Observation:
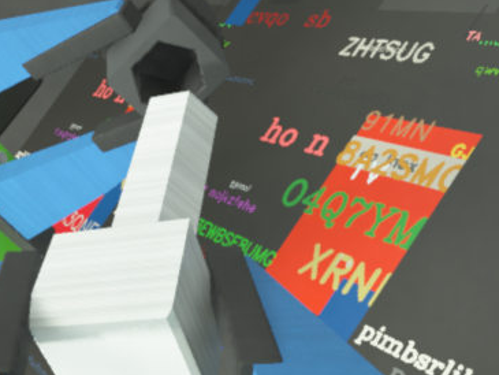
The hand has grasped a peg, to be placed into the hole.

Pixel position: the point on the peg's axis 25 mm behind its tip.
(161, 198)

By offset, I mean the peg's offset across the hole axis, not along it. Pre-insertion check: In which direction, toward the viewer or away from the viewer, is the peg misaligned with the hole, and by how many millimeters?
Away from the viewer, 4.5 mm

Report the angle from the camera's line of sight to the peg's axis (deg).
36

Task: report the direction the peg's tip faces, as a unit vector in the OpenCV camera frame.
[0.18, -0.67, 0.72]

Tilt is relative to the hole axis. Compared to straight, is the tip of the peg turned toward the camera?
Yes

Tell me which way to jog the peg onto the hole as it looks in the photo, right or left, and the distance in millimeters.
Left, 0.7 millimeters

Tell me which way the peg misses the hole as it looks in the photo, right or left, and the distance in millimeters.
Right, 0.7 millimeters

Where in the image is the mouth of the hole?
(168, 77)

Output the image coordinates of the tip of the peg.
(179, 120)

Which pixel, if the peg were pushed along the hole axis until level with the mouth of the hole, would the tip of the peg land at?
(175, 95)

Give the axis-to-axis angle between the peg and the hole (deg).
17
